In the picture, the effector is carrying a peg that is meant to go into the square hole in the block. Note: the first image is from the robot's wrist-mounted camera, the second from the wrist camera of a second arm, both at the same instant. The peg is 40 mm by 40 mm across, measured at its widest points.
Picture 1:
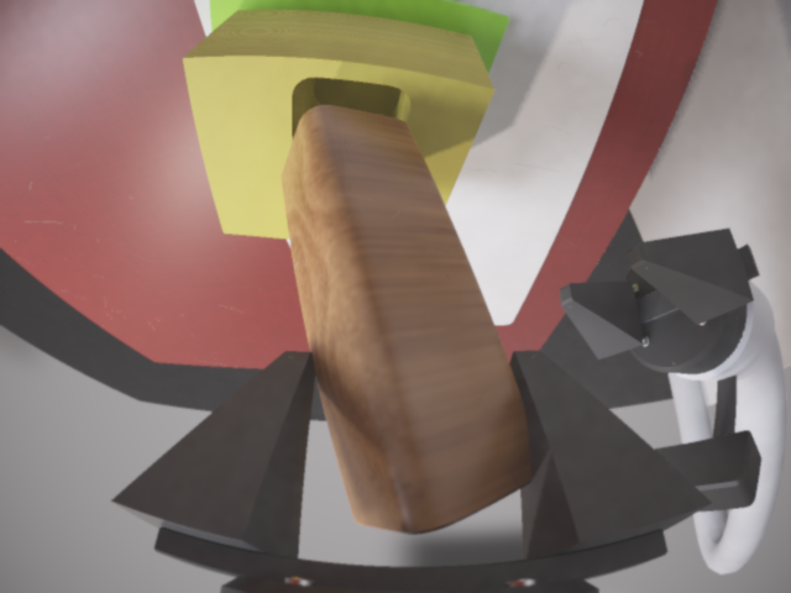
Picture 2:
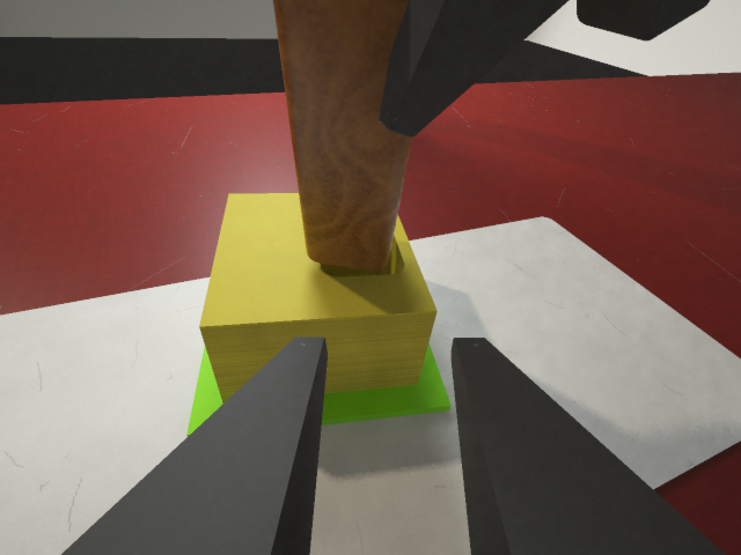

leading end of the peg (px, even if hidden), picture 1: (343, 153)
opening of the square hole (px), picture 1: (347, 129)
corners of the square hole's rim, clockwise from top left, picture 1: (292, 75), (415, 89), (393, 177), (292, 165)
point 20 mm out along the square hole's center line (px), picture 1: (341, 163)
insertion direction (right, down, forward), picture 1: [0.02, -0.87, 0.49]
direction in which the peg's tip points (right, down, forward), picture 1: [-0.27, -0.89, 0.37]
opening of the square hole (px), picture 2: (359, 249)
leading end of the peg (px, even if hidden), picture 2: (352, 234)
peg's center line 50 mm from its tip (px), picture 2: (355, 156)
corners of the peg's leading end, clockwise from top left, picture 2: (322, 201), (394, 212), (385, 272), (305, 260)
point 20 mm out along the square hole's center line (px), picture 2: (362, 216)
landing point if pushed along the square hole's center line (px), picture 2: (351, 249)
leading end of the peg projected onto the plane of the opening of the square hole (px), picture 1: (346, 138)
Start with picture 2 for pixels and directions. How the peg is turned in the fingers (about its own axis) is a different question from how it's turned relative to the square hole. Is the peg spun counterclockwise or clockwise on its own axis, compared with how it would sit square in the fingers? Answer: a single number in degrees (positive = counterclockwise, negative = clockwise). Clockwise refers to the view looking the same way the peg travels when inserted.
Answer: -30
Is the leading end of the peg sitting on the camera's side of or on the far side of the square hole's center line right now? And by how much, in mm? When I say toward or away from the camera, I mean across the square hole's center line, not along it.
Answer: camera's side, 0.7 mm
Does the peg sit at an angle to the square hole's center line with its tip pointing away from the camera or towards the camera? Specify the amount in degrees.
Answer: away, 18 degrees
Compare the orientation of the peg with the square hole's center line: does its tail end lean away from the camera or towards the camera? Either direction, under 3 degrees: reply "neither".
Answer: towards
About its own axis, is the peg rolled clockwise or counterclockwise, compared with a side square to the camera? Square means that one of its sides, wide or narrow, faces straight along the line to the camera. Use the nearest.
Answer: clockwise
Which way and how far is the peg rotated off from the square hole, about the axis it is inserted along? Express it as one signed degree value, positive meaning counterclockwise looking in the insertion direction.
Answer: -16°
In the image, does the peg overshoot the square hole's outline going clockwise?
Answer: Yes.
